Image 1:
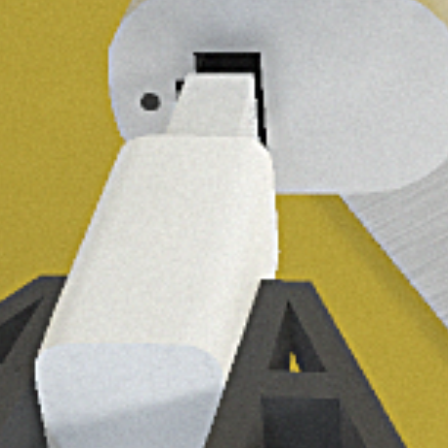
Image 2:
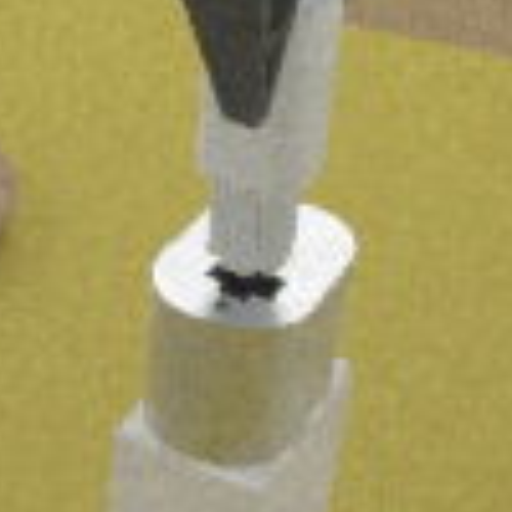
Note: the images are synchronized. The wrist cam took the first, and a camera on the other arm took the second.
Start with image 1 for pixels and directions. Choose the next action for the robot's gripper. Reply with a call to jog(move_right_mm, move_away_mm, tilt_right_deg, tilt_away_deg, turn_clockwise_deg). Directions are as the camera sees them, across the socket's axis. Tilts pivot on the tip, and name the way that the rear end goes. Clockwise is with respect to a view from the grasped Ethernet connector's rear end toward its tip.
jog(0.0, -0.1, 0, 0, 0)
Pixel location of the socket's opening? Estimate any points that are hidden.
(231, 101)
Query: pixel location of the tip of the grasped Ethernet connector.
(225, 122)
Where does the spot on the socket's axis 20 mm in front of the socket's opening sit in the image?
(199, 209)
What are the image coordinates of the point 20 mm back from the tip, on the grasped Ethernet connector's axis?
(191, 236)
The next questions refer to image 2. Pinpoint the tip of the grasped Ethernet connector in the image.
(249, 255)
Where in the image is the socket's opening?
(246, 278)
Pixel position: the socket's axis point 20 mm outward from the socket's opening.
(259, 164)
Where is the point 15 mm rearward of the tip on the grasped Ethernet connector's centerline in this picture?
(259, 169)
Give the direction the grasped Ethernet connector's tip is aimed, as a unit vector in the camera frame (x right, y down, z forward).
[-0.02, 0.78, 0.63]
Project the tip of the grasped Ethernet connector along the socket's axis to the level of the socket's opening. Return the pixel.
(246, 278)
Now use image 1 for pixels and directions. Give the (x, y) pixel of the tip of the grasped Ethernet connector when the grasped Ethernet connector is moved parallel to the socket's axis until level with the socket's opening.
(231, 102)
